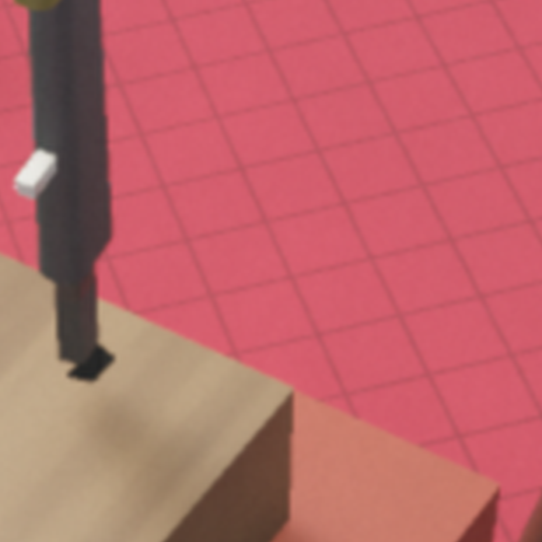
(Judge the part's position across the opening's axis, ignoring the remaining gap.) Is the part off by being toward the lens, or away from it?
Toward the lens, 3.2 mm.
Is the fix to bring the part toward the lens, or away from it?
Away from the lens, 3.2 mm.
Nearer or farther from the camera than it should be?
nearer
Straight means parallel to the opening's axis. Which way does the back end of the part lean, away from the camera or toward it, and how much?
Toward the camera, 2 degrees.
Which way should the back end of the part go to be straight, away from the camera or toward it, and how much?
Away from the camera, 2 degrees.
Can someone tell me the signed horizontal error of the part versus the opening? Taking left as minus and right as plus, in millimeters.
-1.1 mm
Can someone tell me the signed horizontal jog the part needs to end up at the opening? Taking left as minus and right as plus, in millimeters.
+1.1 mm
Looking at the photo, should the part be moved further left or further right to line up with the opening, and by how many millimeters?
Further right, 1.1 mm
